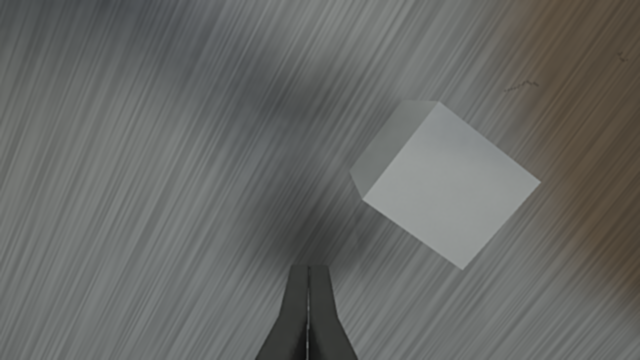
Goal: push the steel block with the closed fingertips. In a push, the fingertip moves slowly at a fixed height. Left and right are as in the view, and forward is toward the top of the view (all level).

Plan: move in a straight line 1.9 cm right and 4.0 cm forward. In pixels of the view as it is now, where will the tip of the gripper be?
(374, 166)

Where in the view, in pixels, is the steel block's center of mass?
(429, 175)

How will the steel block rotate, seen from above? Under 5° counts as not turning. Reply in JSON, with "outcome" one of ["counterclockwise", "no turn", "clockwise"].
{"outcome": "clockwise"}

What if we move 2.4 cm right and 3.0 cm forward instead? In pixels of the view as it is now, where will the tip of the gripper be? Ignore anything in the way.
(390, 199)
